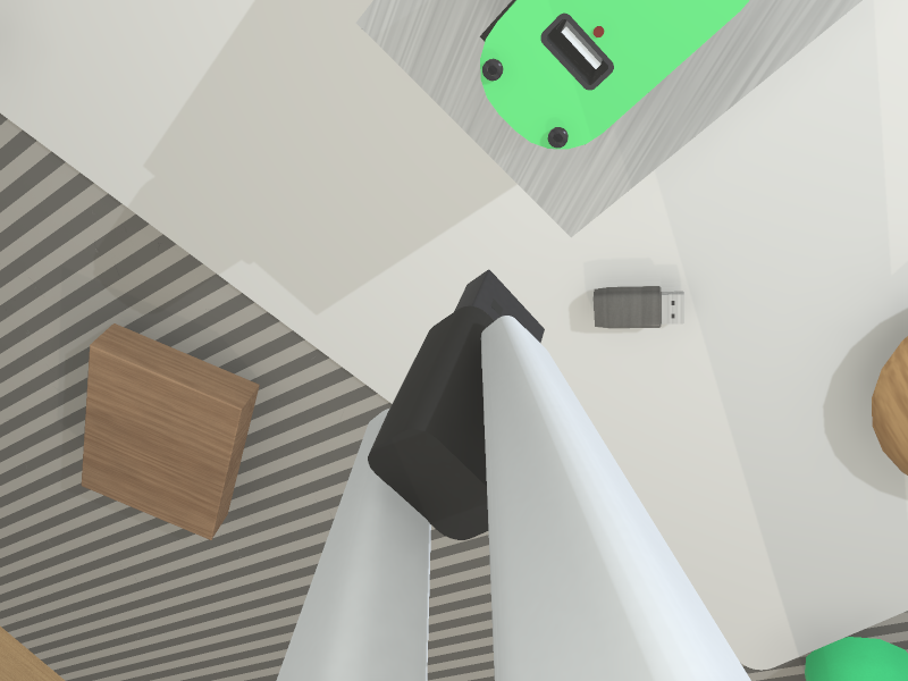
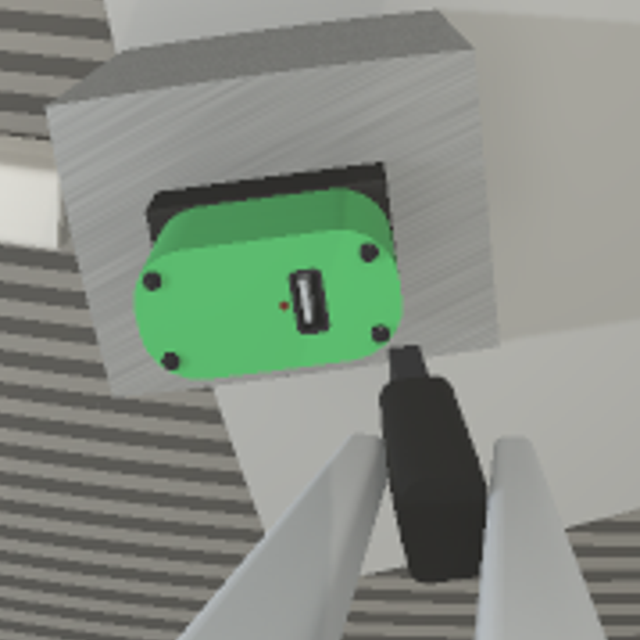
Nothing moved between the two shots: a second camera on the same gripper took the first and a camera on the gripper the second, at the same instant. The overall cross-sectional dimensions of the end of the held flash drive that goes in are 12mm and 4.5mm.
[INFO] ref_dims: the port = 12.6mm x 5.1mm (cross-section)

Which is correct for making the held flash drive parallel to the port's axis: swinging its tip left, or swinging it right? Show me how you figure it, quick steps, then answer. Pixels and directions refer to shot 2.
Tip at [405, 382]
30 mm back along its center line: [440, 505]
If it were straight, that would be at [427, 506]
The difference has a component of 12.5 px right
At about 8.61 px/mm, that's 12.5 / 8.61 = 1.5 mm
Its tail end leans asin(1.5 / 30) = 3° that way, so its tip points left
So: Right

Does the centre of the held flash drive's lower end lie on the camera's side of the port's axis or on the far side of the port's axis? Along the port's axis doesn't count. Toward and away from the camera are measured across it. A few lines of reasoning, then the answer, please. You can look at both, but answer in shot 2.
Shot 2: tip at [405, 382], port at [309, 302]
Shot 1: tip at [506, 306], port at [577, 52]
Let g be the gap along the axis, d the offset away from shot 2's camera, and s the offset to the right in shot 2
s ≈ 15.7 mm
In shot 2 it looks 10.8 mm out along the axis: 0.4 g + 0.91 d - 0.09 s = 10.8
In shot 1 it looks 34.0 mm out along the axis: 0.23 g - 0.51 d + 0.83 s = 34.0
Solving: g = 61.2 mm, d = -13.5 mm
So: Camera's side

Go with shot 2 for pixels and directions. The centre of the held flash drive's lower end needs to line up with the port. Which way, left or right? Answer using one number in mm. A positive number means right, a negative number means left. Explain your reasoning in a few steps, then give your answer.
Tip at [405, 382], port at [309, 302]
Gap along the axis ≈ 60.6 mm
Pushed straight in, it lands at [382, 237]
Its miss has a component of 76.2 px right
Scale that way ≈ 4.86 px/mm
Offset = 76.2 / 4.86 = 15.7 mm
So: -15.7

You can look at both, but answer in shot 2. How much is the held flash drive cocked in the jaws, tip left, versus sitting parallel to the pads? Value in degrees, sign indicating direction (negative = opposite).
15

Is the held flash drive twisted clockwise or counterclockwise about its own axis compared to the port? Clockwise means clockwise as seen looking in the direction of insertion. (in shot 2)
Clockwise

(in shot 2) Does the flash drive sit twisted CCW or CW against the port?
It sits twisted 4° CW.
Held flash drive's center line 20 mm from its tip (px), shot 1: [472, 396]
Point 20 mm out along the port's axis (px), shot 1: [566, 80]
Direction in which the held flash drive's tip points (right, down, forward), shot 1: [0.25, -0.56, 0.79]
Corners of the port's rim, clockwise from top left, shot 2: [292, 275], [316, 272], [325, 327], [302, 331]
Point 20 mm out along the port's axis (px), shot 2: [307, 345]
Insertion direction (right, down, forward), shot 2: [-0.21, -0.32, 0.92]
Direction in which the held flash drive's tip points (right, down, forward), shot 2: [-0.26, -0.32, 0.91]
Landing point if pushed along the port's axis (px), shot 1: [555, 156]

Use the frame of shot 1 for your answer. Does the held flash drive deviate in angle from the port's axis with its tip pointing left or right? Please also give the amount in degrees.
1° right
